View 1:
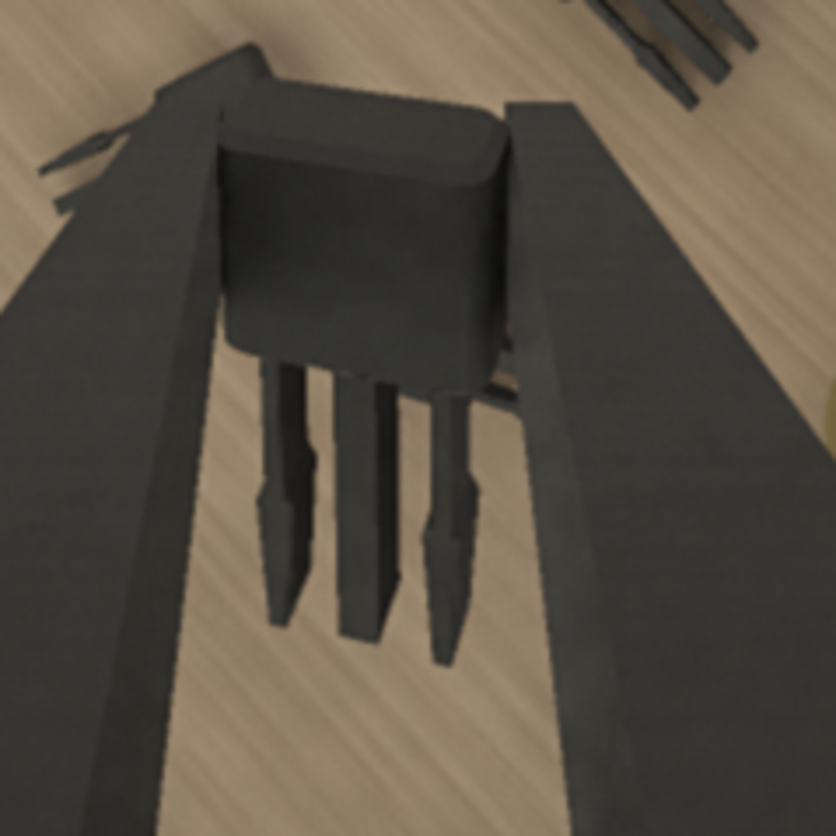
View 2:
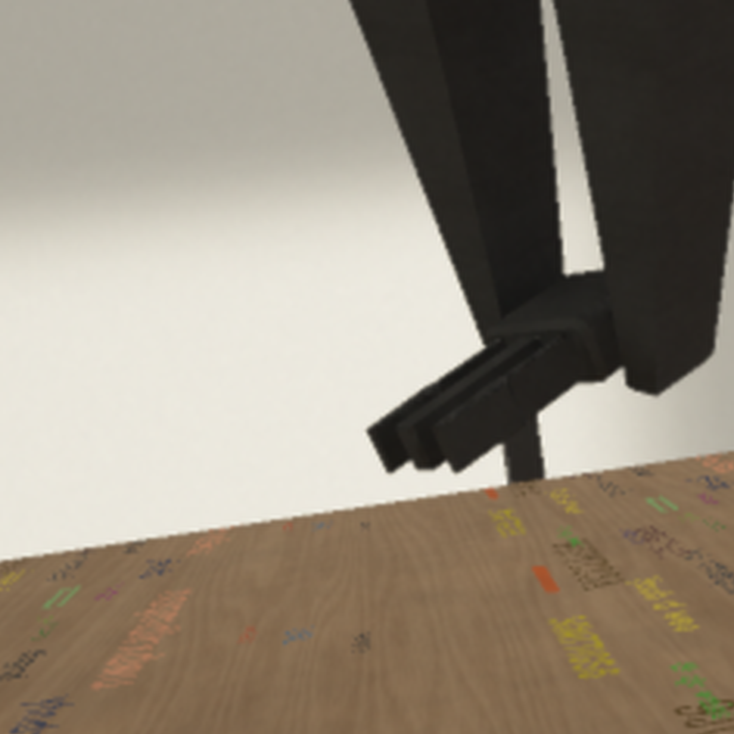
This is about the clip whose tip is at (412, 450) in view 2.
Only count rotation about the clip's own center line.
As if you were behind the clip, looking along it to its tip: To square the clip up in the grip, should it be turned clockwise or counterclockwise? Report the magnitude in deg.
counterclockwise, 16.6°
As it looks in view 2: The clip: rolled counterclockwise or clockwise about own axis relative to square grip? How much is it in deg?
counterclockwise, 16.6°
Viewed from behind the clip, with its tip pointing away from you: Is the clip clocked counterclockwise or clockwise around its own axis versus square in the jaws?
clockwise
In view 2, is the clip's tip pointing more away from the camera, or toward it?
toward
